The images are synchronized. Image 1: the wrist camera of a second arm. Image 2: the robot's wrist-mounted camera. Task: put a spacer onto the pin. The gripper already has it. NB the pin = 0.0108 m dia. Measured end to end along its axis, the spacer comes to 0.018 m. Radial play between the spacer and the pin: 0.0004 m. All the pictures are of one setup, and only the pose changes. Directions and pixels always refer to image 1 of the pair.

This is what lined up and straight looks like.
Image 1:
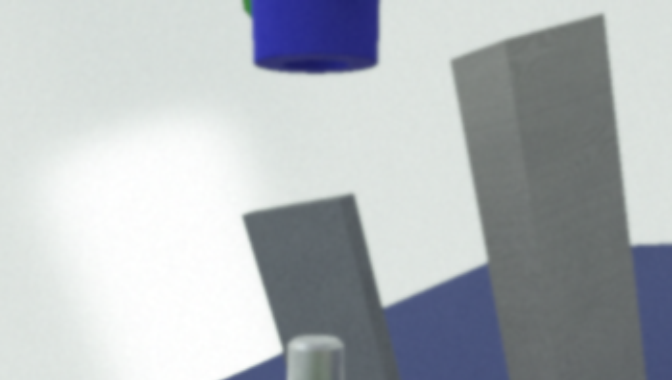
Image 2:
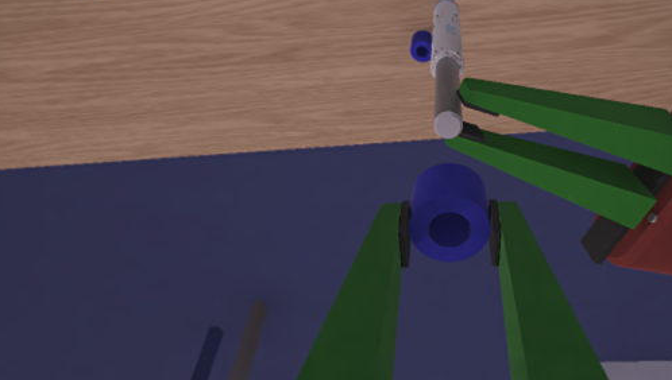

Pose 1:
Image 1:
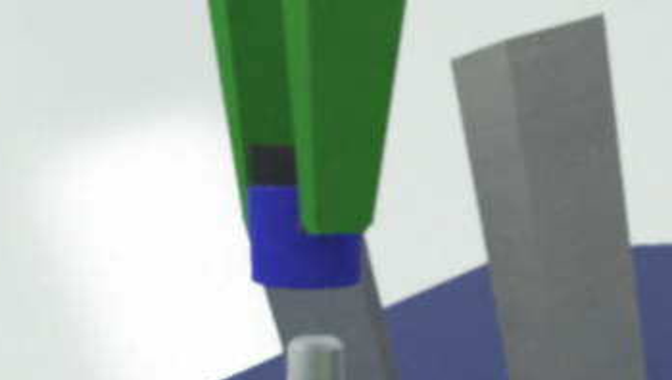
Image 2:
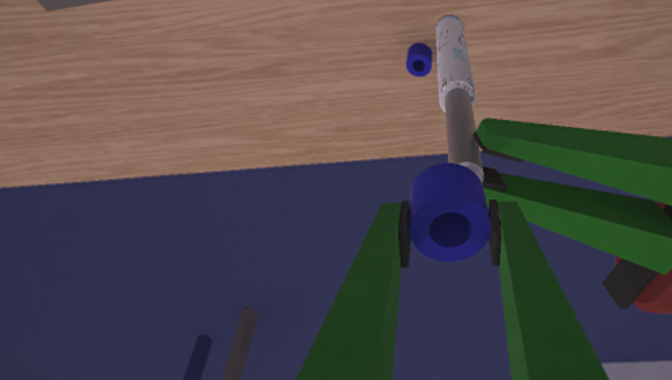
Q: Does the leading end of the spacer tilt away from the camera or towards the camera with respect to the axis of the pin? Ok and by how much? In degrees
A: Away, 1.3°
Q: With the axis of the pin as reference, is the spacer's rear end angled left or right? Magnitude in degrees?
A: Right, 0.5°
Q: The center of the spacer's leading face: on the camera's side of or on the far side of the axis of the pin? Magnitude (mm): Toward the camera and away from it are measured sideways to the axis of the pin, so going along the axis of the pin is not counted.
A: Far side, 6.1 mm

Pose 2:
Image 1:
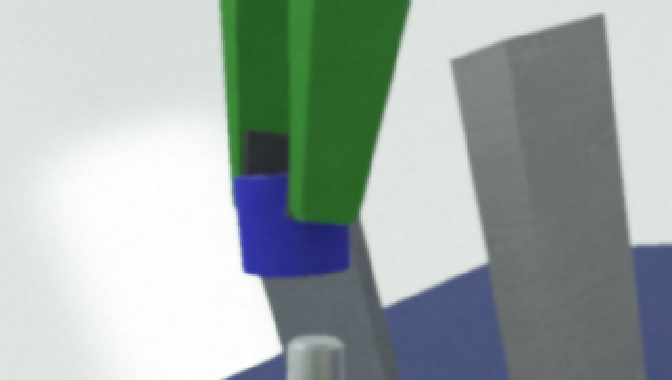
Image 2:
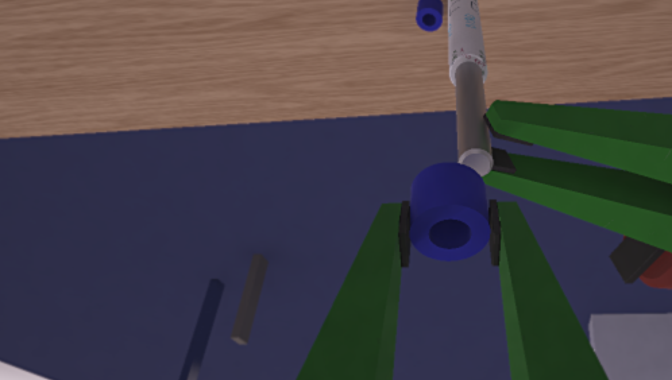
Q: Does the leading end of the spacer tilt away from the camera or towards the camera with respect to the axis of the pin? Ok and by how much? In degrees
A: Away, 2.7°
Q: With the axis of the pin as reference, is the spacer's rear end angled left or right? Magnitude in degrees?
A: Left, 3.3°
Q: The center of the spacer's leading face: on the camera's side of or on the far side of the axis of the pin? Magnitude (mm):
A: Far side, 7.7 mm

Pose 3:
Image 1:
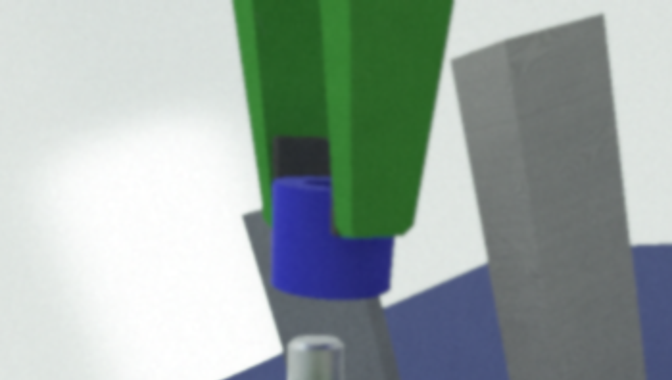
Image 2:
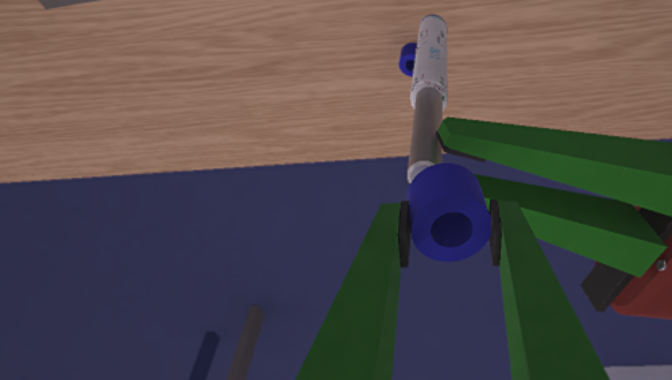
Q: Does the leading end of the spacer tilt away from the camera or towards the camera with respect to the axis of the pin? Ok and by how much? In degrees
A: Away, 6.2°
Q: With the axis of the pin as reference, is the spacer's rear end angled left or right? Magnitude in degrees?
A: Right, 2.7°
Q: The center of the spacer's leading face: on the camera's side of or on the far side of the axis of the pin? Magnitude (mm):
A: Camera's side, 5.4 mm
